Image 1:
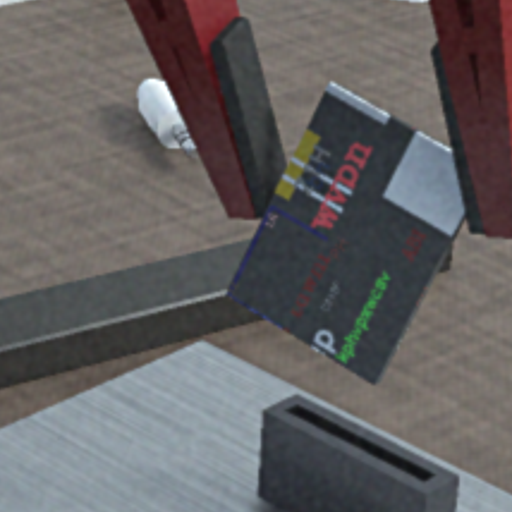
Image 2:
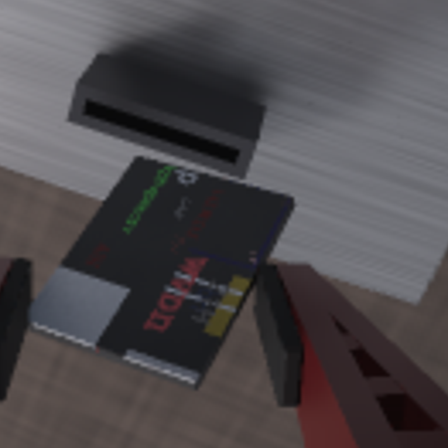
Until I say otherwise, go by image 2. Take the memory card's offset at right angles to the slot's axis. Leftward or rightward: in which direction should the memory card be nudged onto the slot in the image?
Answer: Leftward

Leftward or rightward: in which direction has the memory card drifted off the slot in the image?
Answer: Rightward

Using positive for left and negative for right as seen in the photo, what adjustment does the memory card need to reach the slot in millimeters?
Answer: +9.8 mm

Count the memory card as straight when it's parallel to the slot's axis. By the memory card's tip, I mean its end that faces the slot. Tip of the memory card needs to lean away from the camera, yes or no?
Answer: Yes

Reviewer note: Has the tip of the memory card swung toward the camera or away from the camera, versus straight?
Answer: The tip has swung 22.4° toward the camera.

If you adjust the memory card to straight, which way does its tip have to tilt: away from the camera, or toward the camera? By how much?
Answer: Away from the camera, 22.4 degrees

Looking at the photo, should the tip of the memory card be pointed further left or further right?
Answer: It should be pointed further left.

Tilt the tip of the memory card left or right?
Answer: Left

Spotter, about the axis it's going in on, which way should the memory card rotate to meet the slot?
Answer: Clockwise
